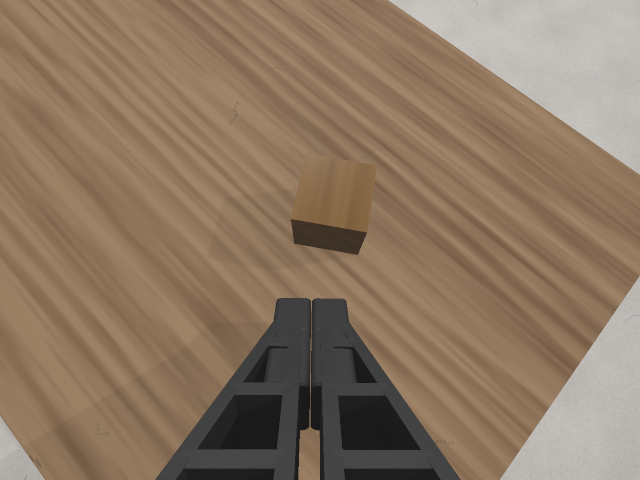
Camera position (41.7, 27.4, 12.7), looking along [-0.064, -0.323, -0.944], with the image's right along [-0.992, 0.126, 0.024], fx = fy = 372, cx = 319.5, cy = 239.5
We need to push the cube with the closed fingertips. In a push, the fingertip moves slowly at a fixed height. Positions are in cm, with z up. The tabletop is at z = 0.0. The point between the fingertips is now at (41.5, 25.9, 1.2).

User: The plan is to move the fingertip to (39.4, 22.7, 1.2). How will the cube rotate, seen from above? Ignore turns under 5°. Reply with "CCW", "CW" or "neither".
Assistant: CCW
